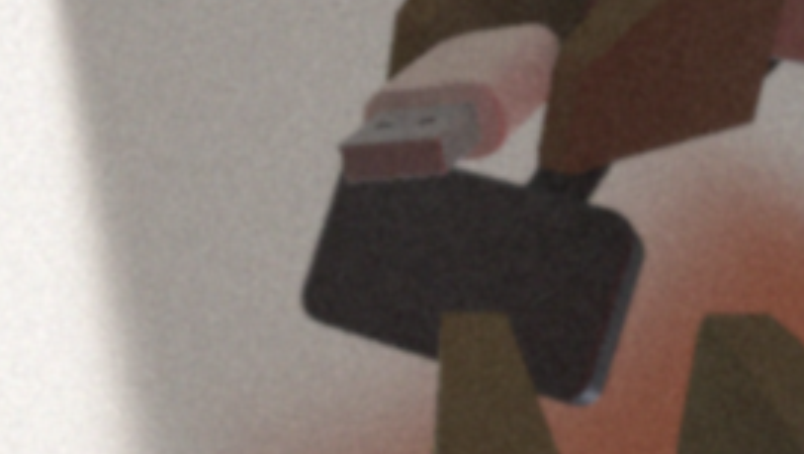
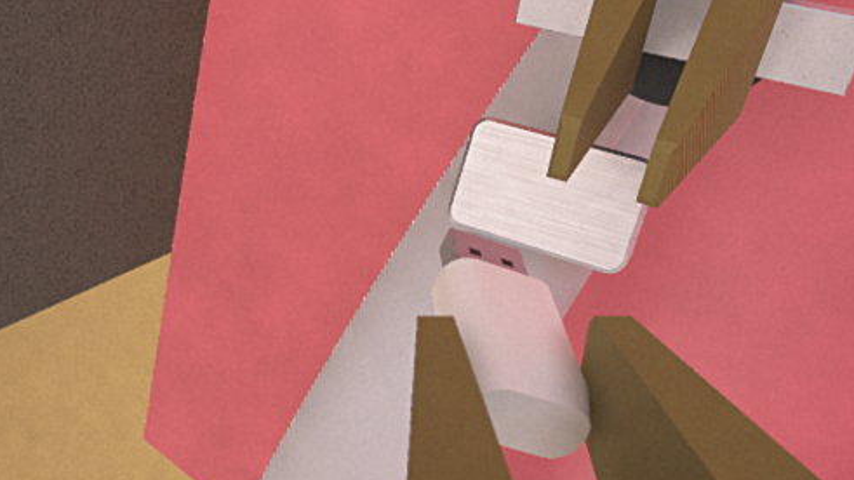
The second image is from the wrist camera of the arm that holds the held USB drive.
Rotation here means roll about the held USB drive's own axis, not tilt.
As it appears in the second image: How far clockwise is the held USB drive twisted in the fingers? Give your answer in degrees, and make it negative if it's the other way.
20

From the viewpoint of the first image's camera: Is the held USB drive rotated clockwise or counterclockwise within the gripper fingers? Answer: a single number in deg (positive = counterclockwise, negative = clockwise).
20

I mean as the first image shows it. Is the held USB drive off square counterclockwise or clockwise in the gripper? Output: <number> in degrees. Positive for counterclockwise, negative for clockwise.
20
